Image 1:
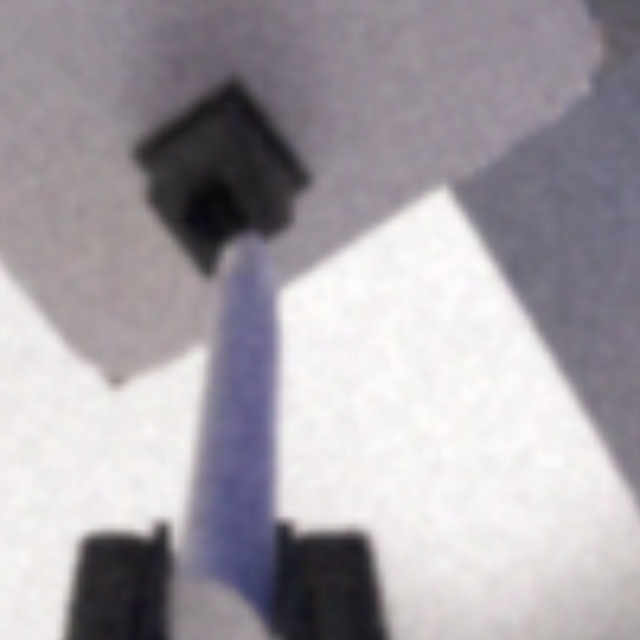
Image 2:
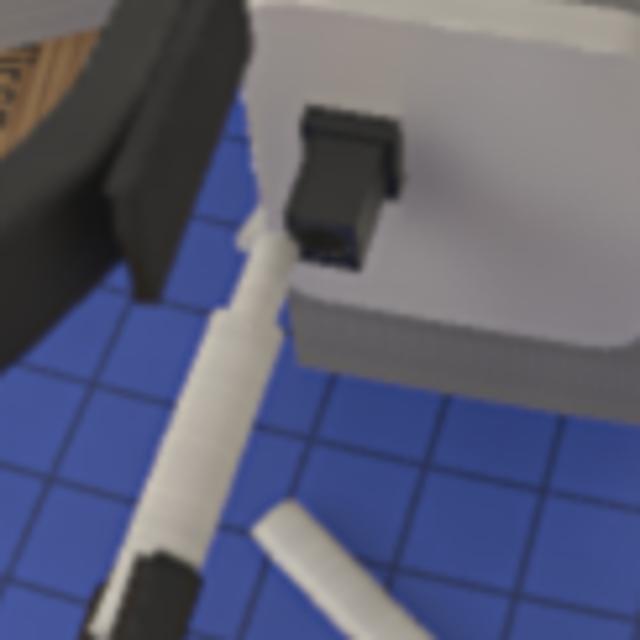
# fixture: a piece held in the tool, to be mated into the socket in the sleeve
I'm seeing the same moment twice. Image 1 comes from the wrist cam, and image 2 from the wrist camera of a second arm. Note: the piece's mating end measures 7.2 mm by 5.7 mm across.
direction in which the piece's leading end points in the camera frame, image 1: [0.06, -0.48, 0.88]
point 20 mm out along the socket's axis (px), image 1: [215, 271]
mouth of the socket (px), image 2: [322, 244]
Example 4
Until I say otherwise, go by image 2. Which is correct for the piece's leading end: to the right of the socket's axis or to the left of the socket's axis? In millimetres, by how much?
6.4 mm left
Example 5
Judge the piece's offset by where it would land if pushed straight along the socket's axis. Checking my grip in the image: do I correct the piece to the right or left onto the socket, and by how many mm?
Right, 6.4 mm
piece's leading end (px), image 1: [254, 263]
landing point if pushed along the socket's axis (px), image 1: [254, 256]
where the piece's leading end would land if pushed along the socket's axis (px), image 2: [282, 237]
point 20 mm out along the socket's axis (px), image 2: [288, 344]
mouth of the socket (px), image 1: [219, 211]
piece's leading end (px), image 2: [278, 247]
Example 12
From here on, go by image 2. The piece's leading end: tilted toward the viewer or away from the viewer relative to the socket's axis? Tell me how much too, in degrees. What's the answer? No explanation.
2 degrees away
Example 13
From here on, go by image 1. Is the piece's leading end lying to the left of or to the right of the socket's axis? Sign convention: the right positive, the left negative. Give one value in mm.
+4.1
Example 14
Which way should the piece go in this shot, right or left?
It should go left.
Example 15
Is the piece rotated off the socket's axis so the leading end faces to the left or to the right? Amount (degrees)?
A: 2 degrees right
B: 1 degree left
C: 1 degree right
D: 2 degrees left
A
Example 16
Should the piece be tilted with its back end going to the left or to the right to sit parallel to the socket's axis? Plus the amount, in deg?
2 degrees right
